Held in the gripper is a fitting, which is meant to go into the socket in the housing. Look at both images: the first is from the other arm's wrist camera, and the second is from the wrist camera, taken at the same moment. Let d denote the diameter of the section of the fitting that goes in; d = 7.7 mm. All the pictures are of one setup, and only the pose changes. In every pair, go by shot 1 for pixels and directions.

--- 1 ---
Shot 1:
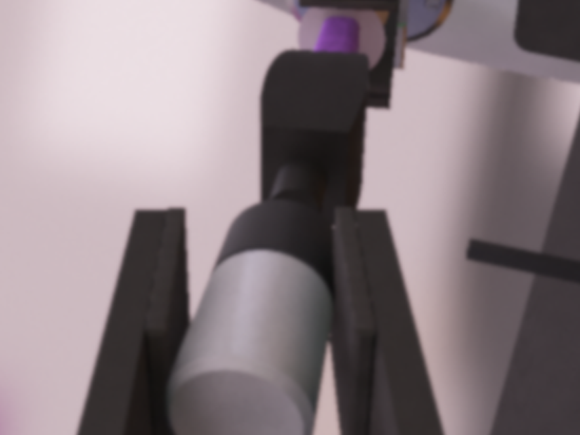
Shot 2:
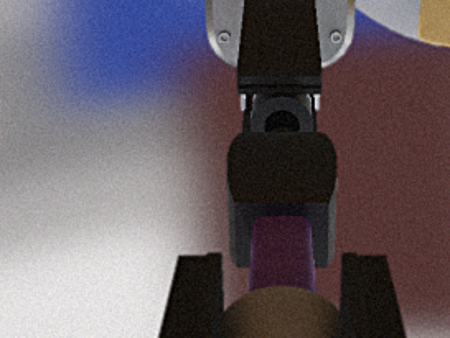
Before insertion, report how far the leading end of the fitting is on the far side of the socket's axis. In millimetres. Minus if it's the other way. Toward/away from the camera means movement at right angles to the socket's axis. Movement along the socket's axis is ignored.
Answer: 0.0
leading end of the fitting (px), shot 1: (293, 210)
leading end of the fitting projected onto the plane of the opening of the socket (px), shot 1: (283, 250)

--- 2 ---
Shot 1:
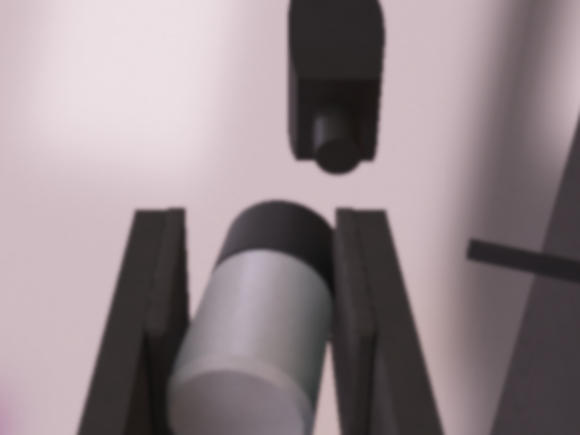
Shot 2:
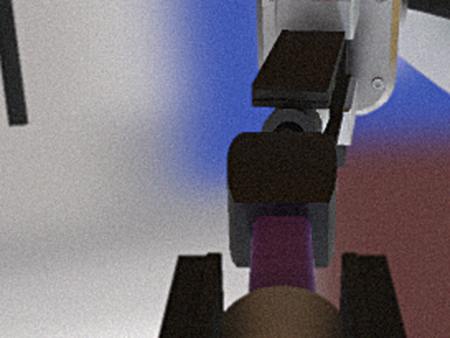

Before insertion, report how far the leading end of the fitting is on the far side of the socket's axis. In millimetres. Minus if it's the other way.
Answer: -2.7
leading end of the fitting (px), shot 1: (338, 157)
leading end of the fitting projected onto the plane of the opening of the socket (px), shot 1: (320, 242)

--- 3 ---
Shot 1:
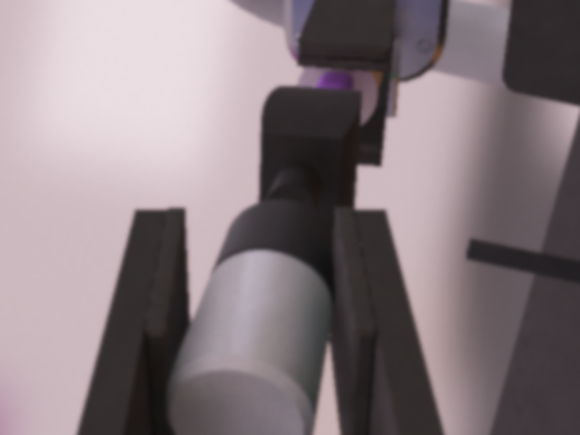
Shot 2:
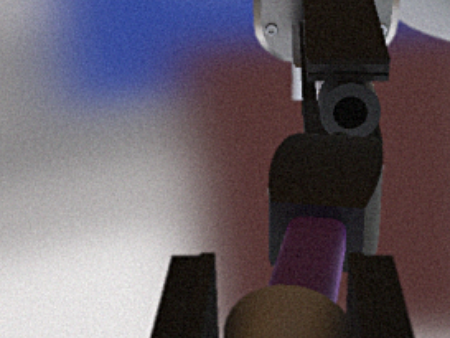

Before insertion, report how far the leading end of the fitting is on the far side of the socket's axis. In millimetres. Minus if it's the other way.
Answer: 4.3
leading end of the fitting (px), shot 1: (290, 205)
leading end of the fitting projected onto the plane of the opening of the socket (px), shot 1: (270, 275)

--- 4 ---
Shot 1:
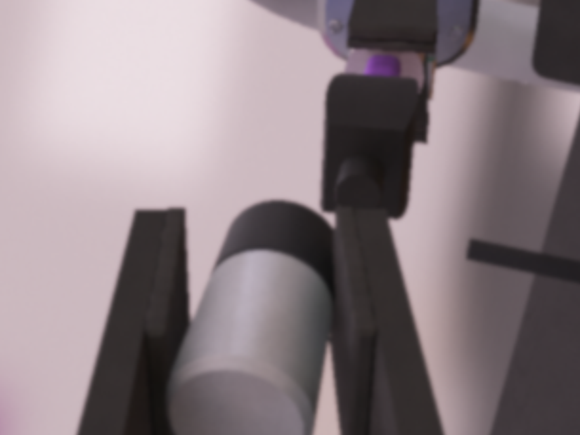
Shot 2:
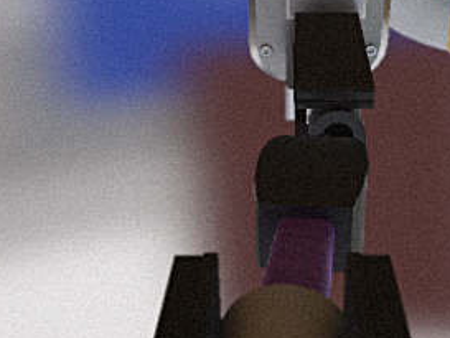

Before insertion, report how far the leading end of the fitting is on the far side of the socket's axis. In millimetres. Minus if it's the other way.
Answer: 4.9
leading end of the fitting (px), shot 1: (357, 195)
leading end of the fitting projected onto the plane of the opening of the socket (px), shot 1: (343, 295)

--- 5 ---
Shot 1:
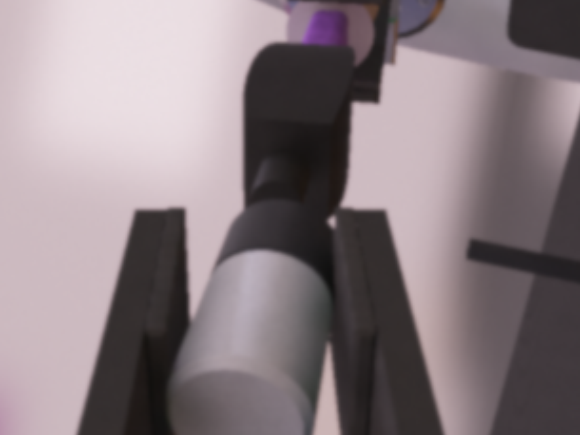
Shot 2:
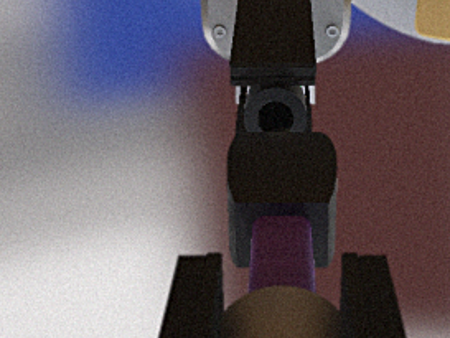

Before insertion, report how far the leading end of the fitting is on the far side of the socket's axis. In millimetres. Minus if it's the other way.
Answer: -0.9
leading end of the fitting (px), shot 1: (275, 203)
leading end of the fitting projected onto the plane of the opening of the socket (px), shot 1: (264, 238)

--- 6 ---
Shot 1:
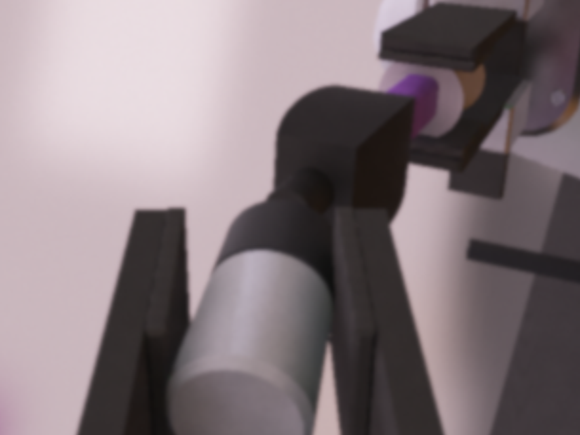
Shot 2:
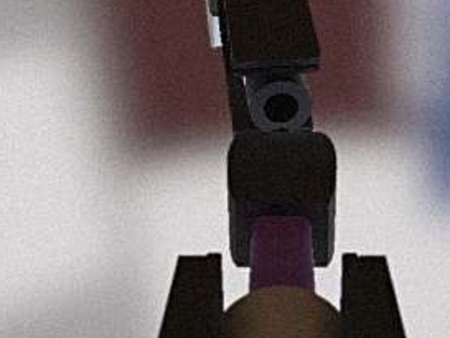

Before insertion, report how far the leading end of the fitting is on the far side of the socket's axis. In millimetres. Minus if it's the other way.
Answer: 1.8
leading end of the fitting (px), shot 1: (286, 212)
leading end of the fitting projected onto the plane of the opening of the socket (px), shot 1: (273, 259)
